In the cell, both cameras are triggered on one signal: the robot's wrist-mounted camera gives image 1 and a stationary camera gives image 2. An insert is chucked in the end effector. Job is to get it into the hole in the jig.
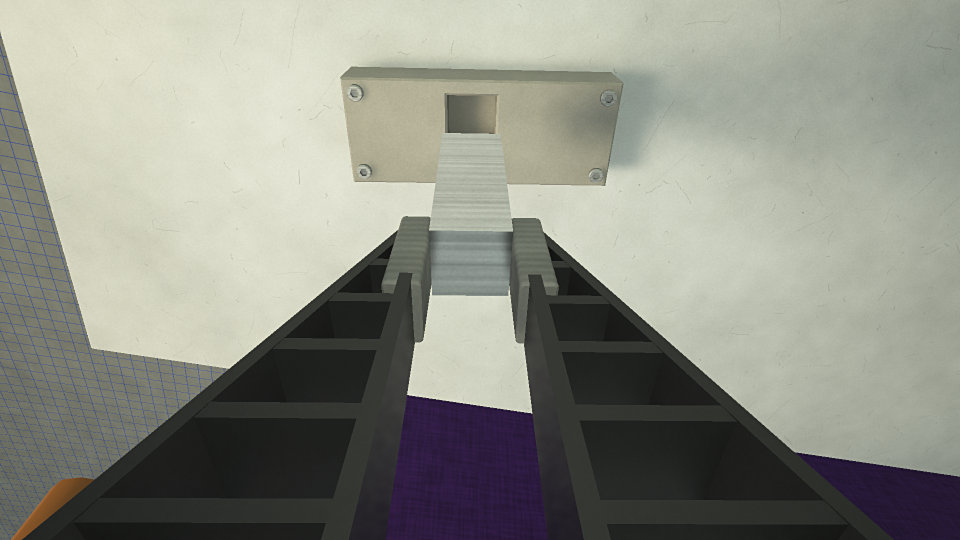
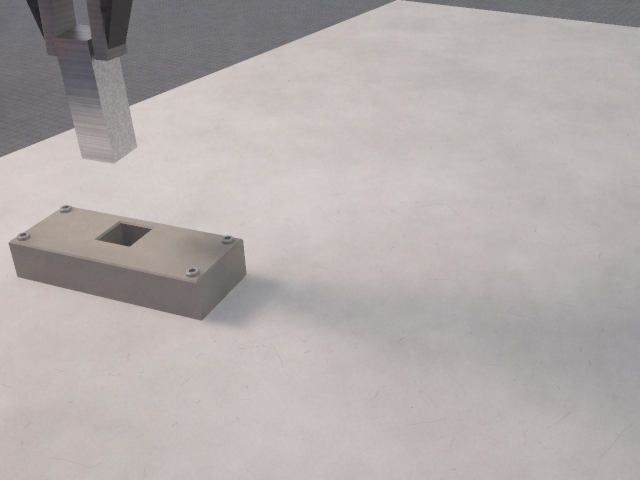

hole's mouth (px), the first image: (471, 121)
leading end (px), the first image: (471, 160)
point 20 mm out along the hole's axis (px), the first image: (471, 137)
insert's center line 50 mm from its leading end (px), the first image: (470, 244)
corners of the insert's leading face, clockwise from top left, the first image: (442, 132), (500, 133), (498, 186), (443, 185)
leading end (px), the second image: (109, 152)
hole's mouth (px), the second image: (124, 233)
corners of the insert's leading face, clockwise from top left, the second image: (82, 158), (105, 142), (137, 147), (114, 163)
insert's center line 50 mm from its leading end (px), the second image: (87, 51)
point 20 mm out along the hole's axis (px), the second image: (118, 197)
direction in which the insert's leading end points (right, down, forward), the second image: [0.06, 0.84, 0.53]
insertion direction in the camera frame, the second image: [0.04, 0.87, 0.49]
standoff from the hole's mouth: 44.2 mm
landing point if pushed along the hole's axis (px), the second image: (124, 233)
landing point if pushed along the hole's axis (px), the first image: (471, 121)

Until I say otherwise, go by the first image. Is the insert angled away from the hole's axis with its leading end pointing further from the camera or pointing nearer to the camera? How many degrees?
nearer, 3°

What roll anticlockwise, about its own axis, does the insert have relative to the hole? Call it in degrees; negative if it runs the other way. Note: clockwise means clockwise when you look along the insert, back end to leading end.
0

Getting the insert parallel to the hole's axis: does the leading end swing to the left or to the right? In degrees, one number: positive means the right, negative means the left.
0
